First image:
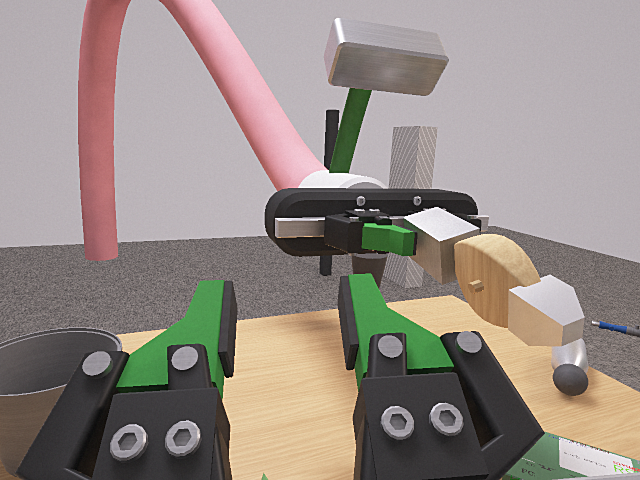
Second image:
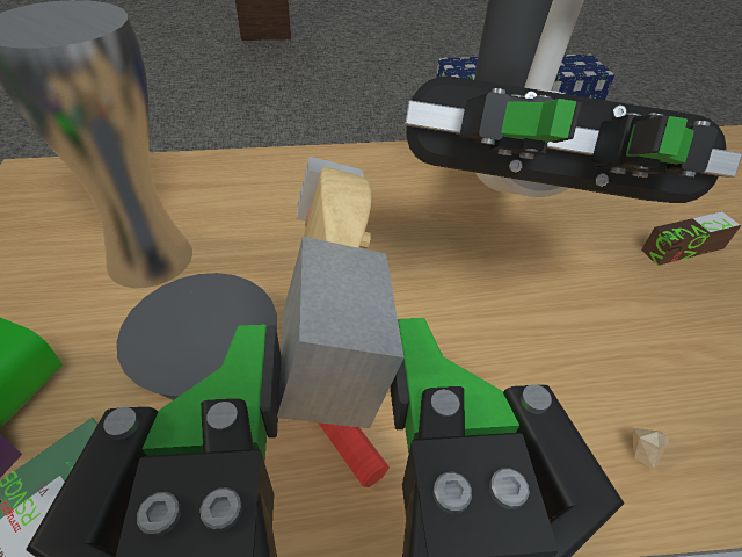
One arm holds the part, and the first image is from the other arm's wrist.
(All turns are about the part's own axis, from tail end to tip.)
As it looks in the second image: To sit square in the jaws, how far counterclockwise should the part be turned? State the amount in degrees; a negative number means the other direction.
16
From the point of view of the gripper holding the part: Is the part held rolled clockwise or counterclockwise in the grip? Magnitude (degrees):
clockwise, 16°
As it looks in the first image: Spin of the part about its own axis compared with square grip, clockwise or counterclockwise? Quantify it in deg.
counterclockwise, 16°
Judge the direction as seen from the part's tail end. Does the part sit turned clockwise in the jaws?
yes
